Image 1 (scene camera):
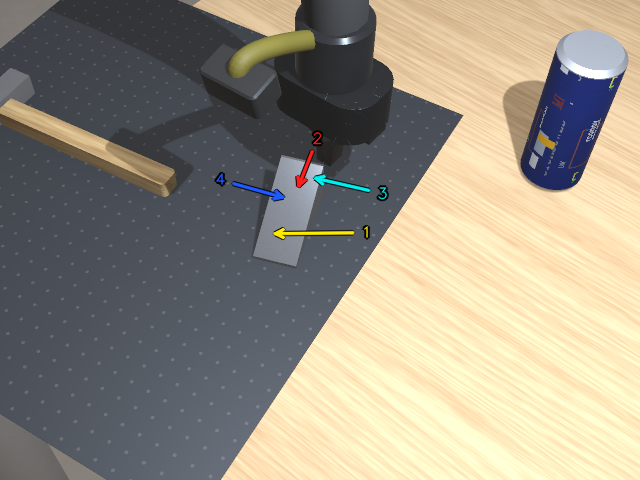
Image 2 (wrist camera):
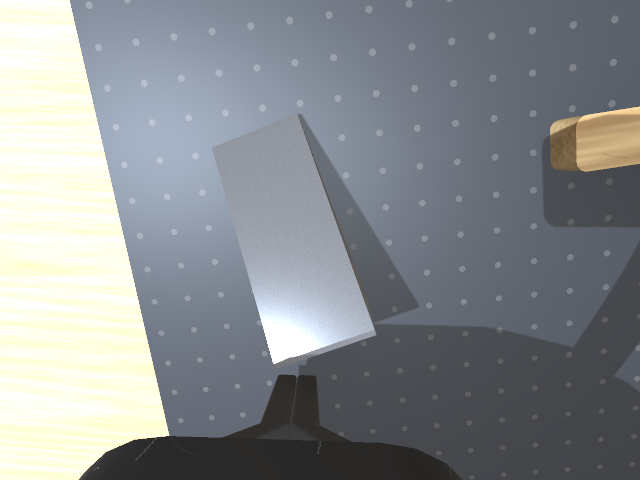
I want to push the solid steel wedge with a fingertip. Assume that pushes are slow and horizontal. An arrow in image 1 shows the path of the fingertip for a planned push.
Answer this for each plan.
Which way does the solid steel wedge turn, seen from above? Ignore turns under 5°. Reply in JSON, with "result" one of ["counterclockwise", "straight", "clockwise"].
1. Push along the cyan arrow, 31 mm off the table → {"result": "counterclockwise"}
